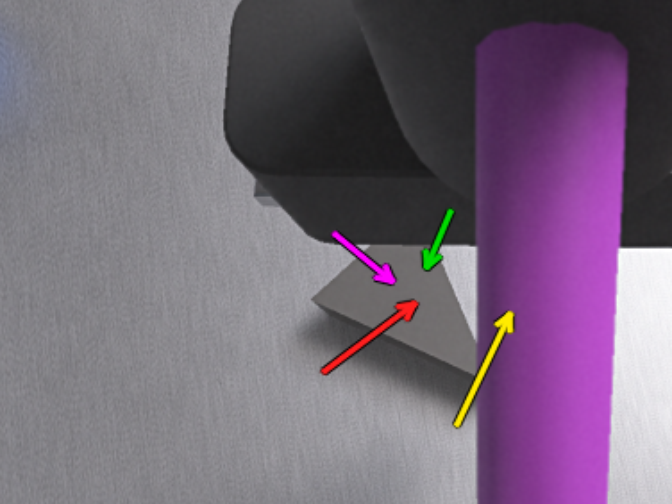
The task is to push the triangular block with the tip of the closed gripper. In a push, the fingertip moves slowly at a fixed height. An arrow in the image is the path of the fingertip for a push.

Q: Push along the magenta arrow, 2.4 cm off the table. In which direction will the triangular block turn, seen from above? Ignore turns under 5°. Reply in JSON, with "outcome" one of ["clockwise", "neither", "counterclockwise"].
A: {"outcome": "neither"}
